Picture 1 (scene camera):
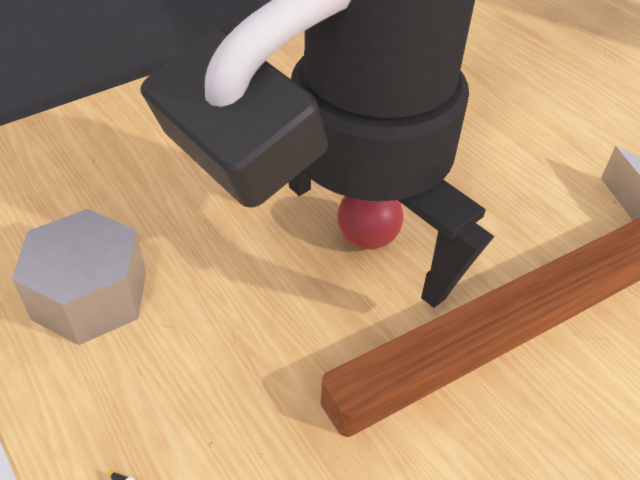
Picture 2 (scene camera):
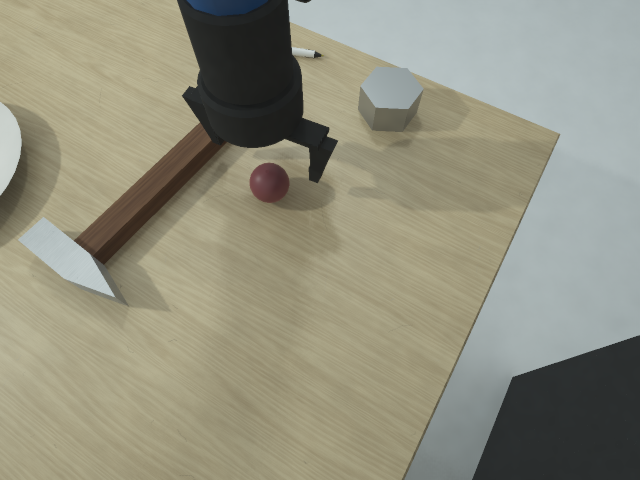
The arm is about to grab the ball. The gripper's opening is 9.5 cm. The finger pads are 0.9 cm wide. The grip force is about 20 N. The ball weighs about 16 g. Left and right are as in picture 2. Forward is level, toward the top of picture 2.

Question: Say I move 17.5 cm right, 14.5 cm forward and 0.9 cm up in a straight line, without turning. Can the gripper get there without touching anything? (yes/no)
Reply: no
